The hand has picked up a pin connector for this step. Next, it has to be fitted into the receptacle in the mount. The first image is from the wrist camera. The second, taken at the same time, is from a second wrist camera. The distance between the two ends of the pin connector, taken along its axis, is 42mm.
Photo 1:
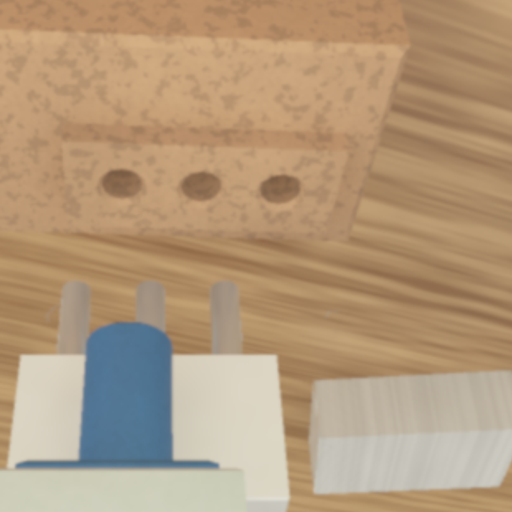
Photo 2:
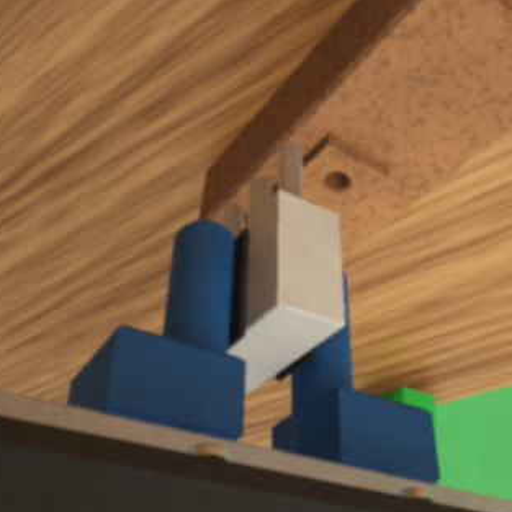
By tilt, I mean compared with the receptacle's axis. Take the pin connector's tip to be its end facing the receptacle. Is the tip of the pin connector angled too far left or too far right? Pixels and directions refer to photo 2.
Too far left
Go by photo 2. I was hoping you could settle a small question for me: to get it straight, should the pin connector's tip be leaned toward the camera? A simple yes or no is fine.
No
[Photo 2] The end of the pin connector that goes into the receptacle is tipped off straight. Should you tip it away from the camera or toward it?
away
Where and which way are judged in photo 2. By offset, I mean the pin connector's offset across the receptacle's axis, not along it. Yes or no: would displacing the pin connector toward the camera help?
No
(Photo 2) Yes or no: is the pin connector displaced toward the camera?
Yes
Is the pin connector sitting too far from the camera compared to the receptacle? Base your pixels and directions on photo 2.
No
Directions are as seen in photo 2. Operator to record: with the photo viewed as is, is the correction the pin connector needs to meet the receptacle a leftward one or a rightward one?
Rightward
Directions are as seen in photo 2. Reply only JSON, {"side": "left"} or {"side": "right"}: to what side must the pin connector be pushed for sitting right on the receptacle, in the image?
{"side": "right"}
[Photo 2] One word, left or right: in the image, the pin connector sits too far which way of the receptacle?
left
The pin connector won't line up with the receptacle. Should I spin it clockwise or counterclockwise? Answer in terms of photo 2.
Spin it 2° clockwise.
